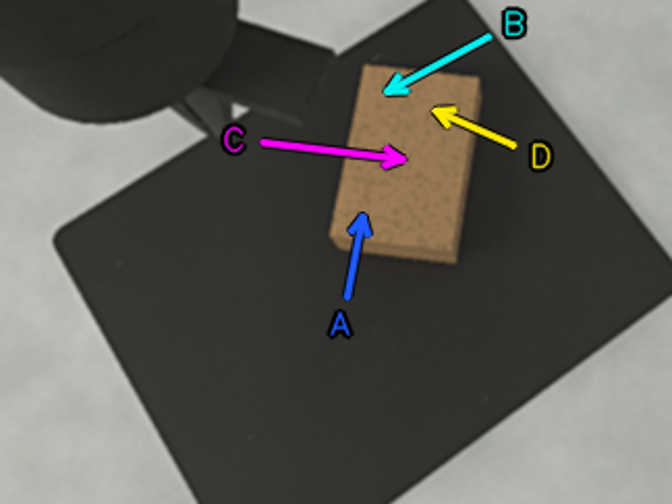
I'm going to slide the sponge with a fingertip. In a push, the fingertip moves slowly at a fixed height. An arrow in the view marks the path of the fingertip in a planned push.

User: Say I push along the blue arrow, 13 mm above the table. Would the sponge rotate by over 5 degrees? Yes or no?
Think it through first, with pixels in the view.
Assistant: The push goes from (347, 297) to (362, 216).
In the view, it goes mostly up.
The center of mass is at (409, 163).
The push's line passes left of the center of mass.
Pushing up, left of the center of mass, turns it clockwise.
Answer: Yes
